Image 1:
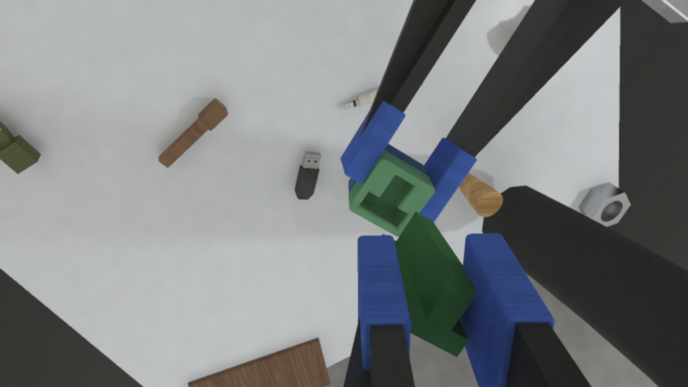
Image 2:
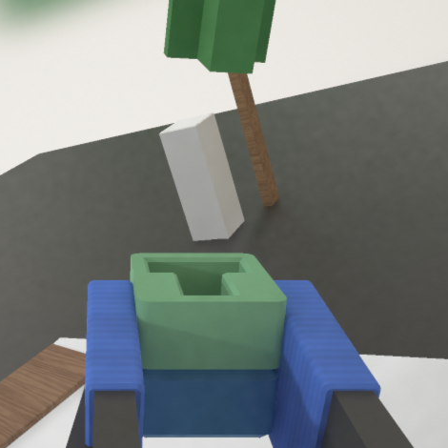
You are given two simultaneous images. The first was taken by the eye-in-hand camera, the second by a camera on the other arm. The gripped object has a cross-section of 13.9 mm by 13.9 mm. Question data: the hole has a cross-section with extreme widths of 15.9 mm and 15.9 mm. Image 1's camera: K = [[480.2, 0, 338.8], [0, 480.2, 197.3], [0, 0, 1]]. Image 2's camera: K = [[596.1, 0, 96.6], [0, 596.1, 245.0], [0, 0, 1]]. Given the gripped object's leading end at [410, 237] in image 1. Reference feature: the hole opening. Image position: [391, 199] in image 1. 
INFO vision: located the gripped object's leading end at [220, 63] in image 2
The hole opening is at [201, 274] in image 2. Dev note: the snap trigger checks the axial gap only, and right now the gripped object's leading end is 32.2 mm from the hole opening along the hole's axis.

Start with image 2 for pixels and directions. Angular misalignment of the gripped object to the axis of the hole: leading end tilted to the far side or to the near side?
far side
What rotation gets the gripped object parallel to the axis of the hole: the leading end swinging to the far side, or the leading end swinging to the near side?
near side
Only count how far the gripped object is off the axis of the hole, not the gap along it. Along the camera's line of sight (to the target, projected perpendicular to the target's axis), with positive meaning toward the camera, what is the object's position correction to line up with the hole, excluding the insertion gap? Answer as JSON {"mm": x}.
{"mm": -3.7}
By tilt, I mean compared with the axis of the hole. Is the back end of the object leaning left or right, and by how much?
Right, 5°
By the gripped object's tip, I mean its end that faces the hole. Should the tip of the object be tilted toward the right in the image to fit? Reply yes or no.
yes
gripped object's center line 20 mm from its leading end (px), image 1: [424, 267]
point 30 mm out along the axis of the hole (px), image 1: [401, 244]
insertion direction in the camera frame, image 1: [0.00, -0.41, 0.91]
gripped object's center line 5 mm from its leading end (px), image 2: [225, 24]
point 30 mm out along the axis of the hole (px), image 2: [212, 79]
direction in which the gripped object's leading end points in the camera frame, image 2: [-0.05, 0.90, 0.44]
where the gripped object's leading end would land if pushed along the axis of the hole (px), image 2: [206, 283]
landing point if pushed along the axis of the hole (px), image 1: [397, 190]
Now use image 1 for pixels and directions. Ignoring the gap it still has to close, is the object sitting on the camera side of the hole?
Yes
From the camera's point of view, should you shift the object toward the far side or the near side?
The far side
